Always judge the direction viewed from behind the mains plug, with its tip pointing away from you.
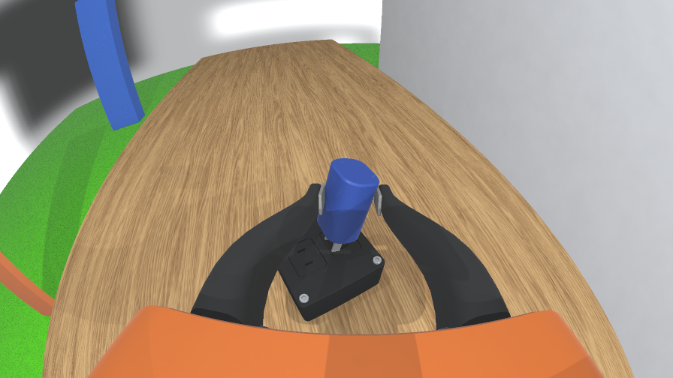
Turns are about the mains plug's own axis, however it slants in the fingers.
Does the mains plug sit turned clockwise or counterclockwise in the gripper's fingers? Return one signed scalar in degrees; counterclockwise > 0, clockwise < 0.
28
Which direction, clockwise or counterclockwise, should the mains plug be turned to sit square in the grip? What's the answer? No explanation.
Clockwise
